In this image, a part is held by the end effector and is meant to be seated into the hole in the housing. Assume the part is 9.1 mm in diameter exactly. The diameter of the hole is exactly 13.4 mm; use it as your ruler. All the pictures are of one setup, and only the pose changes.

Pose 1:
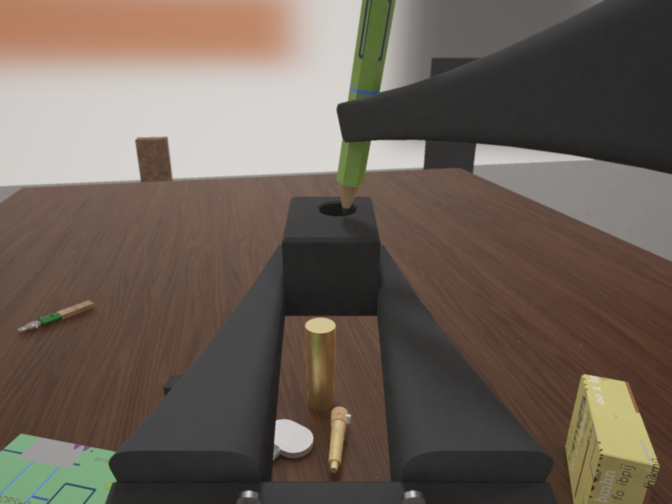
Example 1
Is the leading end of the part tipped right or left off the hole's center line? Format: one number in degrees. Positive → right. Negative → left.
-7
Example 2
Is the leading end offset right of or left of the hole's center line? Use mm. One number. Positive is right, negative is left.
2.5
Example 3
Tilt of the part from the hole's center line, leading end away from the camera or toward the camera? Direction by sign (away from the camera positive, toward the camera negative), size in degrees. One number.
4
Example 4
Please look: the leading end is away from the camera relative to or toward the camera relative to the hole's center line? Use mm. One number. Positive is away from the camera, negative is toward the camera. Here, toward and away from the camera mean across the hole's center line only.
-8.0
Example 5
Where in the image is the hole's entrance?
[337, 208]

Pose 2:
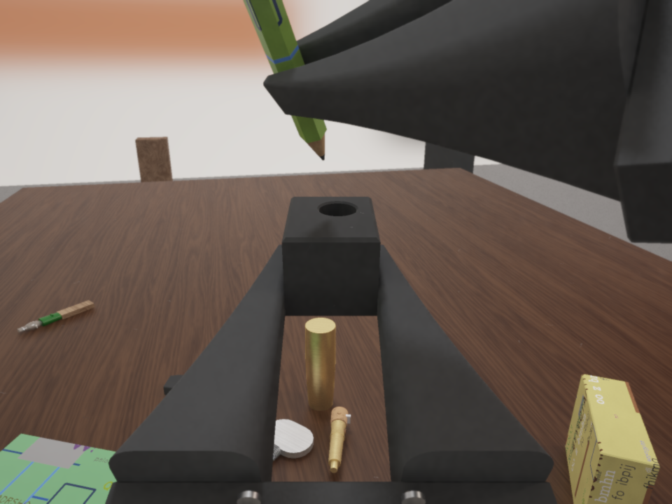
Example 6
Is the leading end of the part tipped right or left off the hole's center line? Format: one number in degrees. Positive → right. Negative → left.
14
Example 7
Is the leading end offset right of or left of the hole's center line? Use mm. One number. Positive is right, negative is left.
-4.9
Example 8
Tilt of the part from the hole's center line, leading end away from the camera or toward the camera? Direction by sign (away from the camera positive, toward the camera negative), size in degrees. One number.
30
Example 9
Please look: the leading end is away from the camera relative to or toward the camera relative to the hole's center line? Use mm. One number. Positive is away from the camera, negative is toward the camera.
-2.7
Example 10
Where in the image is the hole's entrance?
[337, 208]

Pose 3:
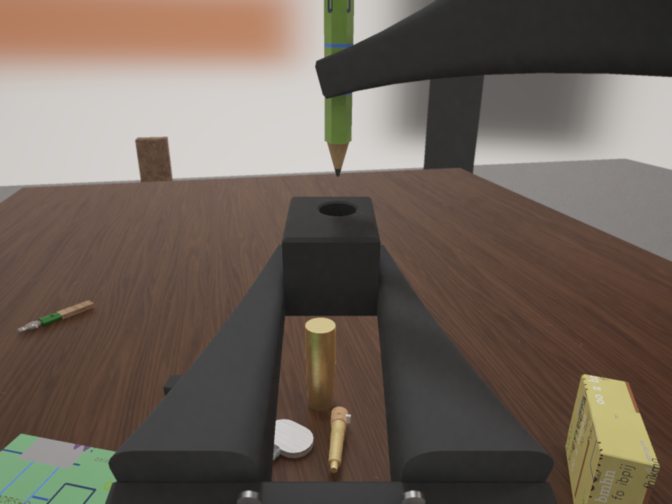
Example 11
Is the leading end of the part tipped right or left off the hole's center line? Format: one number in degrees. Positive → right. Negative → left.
0
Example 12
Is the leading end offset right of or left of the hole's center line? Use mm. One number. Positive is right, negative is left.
0.0
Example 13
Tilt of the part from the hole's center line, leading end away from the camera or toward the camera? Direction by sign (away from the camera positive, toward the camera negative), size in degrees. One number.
0
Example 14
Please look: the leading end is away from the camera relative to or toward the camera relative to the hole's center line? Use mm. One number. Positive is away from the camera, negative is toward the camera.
0.0
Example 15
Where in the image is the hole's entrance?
[337, 208]

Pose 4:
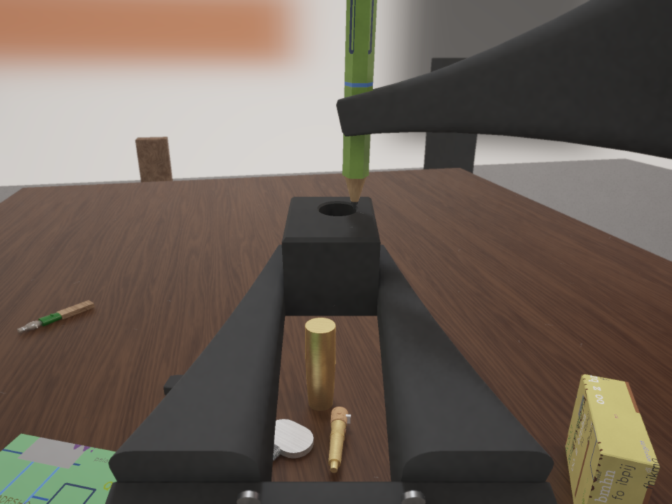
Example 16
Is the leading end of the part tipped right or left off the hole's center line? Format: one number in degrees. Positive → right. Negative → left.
-1
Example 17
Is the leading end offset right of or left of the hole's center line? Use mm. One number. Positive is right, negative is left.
5.9
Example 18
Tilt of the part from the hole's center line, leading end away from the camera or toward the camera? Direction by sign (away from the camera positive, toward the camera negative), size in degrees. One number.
0
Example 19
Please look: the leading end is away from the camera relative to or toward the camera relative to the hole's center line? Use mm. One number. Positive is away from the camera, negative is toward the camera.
-2.5
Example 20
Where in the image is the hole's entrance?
[337, 208]

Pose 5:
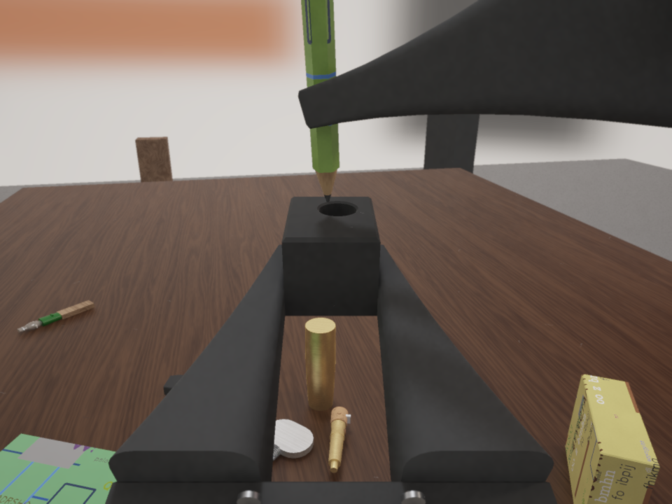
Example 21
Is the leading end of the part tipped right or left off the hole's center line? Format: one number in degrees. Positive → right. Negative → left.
3
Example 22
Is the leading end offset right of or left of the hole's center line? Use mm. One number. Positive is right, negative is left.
-3.4
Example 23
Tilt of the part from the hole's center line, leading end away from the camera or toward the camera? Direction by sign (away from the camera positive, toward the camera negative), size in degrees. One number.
5
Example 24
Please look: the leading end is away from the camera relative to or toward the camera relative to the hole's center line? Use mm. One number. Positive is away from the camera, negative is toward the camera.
-5.4
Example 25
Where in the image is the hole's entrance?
[337, 208]

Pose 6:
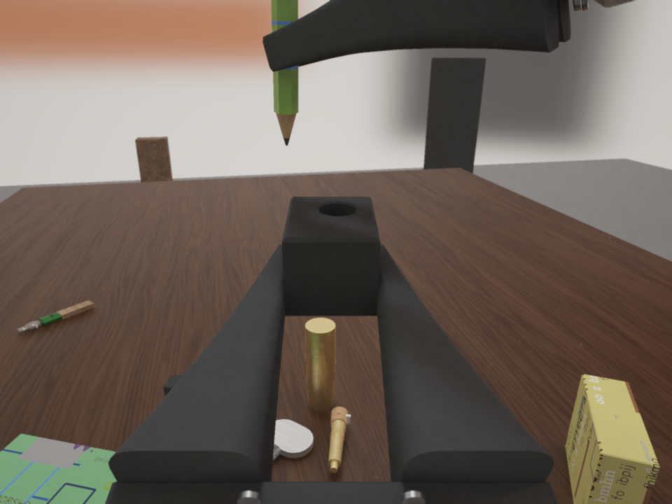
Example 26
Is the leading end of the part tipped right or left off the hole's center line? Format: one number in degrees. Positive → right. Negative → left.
-2
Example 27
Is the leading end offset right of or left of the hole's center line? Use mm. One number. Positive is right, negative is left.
-18.3
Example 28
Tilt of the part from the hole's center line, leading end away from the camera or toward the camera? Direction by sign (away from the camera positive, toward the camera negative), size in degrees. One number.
0
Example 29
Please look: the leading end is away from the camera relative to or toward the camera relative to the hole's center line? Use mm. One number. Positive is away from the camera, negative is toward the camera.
20.8
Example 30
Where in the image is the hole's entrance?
[337, 208]

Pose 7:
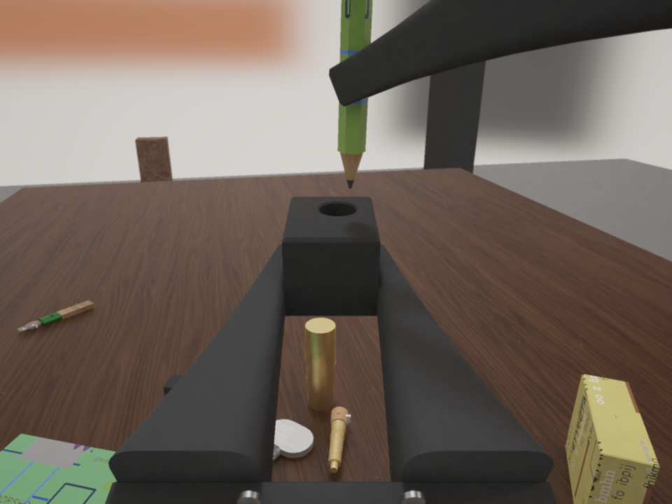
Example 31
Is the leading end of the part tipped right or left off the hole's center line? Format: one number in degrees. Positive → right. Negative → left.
-1
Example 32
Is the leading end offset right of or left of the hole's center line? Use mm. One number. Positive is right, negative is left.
4.2
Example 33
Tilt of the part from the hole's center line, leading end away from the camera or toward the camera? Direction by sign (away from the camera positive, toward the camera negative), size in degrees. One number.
-2
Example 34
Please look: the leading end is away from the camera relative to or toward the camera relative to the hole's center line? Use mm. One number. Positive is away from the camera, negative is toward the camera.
-7.9
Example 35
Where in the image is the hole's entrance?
[337, 208]

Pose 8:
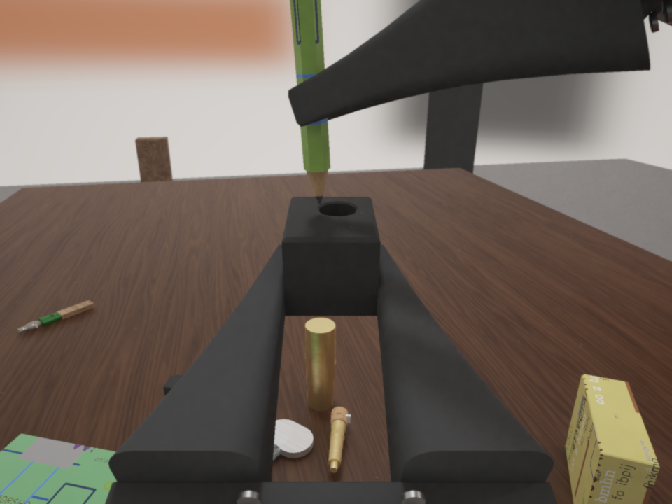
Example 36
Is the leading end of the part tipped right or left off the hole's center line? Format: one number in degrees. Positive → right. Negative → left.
3
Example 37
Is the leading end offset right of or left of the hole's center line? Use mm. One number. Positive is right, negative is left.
-6.3
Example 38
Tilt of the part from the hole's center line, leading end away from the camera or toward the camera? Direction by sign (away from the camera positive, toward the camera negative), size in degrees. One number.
-2
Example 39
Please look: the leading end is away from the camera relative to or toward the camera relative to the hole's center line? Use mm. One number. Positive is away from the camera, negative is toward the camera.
-4.5
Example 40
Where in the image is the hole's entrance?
[337, 208]
